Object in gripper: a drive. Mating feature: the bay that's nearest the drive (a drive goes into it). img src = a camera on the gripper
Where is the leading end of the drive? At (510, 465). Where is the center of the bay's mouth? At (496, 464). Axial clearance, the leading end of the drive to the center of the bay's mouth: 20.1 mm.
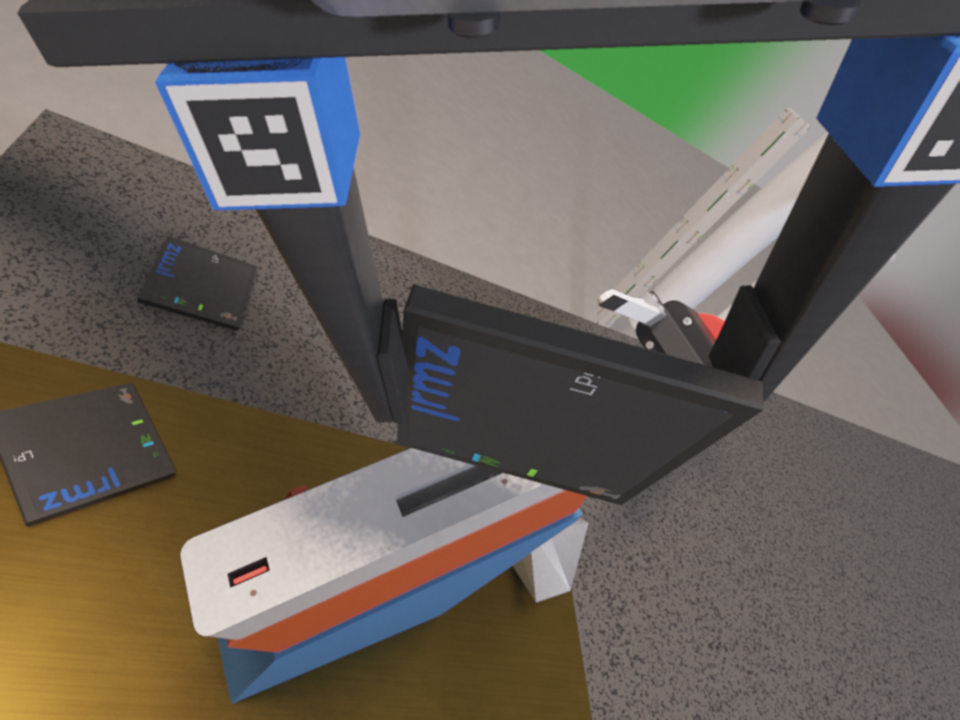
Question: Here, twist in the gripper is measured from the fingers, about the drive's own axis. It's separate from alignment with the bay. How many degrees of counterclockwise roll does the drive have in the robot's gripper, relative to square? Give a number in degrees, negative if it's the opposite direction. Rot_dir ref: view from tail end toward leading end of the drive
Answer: -15
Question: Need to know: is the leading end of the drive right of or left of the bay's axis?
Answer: Right
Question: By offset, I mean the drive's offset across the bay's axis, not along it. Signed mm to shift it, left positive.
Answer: 4.6 mm
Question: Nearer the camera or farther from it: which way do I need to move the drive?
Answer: Farther from it.
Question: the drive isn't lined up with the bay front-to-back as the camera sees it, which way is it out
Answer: forward, toward the camera
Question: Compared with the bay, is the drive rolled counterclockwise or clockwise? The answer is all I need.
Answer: Clockwise
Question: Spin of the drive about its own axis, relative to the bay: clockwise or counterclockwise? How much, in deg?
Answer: Clockwise, 38 deg
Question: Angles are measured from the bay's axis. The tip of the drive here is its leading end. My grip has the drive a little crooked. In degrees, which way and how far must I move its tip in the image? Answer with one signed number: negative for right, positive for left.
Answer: -7°
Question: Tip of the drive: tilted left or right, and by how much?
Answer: Left by 7°
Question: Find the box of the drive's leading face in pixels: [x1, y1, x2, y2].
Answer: [399, 428, 619, 503]
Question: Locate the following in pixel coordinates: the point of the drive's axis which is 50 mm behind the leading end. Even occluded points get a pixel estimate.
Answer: (554, 396)
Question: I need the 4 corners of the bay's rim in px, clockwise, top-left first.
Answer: (394, 496), (580, 416), (591, 434), (402, 517)
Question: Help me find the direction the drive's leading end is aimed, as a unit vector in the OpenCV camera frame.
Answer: [-0.15, 0.47, 0.87]
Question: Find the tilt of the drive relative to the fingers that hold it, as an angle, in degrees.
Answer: 15 deg
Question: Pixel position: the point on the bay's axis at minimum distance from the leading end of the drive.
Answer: (499, 443)
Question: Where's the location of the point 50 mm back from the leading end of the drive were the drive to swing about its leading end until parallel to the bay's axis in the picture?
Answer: (528, 393)
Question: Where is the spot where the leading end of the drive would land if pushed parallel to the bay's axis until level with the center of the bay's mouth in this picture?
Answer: (506, 485)
